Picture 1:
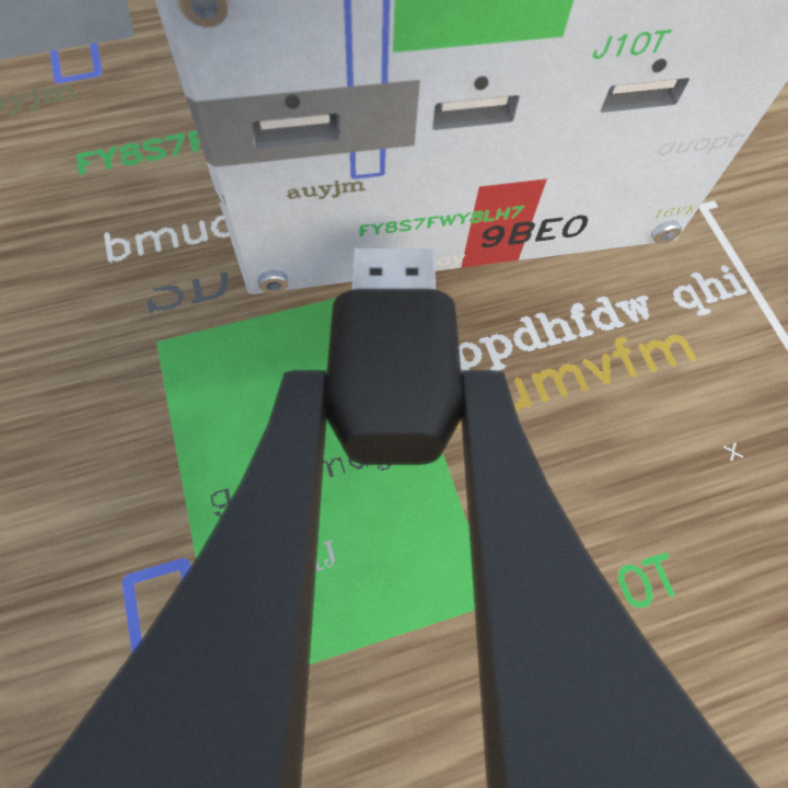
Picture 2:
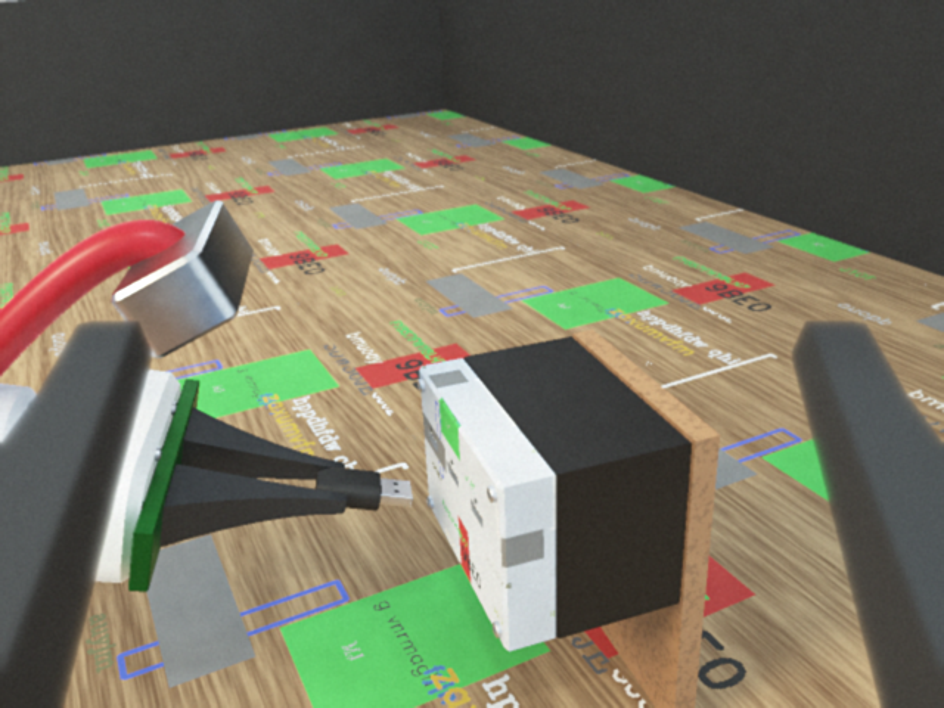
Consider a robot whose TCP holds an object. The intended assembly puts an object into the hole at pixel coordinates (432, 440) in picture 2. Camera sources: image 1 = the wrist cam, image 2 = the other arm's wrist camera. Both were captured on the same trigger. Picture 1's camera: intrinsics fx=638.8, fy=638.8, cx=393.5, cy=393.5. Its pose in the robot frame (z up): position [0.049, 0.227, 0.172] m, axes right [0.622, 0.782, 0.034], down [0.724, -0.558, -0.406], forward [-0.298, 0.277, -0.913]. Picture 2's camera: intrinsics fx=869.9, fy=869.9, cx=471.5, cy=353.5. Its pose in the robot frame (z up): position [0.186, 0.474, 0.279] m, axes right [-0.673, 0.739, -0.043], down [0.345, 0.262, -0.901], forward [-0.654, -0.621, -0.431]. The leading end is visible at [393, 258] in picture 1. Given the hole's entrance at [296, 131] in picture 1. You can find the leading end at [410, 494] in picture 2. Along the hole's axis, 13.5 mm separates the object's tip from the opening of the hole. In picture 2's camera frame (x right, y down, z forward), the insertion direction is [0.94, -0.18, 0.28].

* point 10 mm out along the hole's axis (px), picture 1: [304, 186]
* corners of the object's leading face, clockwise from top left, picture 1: [354, 247], [433, 247], [432, 270], [355, 270]
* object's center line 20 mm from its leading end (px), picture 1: [393, 354]
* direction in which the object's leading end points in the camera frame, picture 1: [0.00, -0.78, 0.63]
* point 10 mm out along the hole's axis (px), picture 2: [407, 445]
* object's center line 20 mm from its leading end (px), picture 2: [357, 489]
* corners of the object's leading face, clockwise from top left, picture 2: [409, 480], [412, 497], [410, 507], [407, 490]
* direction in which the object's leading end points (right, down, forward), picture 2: [0.96, 0.14, 0.23]
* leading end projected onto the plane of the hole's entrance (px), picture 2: [443, 486]
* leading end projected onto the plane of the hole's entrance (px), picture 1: [379, 191]
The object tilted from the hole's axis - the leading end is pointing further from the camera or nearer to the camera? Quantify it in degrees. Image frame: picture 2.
0 deg
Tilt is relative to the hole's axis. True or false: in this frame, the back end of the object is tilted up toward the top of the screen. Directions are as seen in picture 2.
True
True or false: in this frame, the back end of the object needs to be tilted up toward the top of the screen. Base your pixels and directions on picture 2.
False
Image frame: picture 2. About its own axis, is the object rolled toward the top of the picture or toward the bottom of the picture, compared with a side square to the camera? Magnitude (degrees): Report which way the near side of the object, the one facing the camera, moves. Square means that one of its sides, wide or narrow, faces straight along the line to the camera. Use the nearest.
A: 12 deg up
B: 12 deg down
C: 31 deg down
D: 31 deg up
C
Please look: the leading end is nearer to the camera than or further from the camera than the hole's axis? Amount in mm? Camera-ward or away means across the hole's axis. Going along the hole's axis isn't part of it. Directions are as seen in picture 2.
nearer, 2.3 mm
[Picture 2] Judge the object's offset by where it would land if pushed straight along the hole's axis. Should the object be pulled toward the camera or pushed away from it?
pushed
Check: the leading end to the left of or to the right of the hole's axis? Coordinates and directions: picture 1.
right
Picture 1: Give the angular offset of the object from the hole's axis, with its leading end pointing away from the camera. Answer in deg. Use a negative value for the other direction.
16
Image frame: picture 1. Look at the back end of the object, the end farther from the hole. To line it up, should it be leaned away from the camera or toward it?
Away
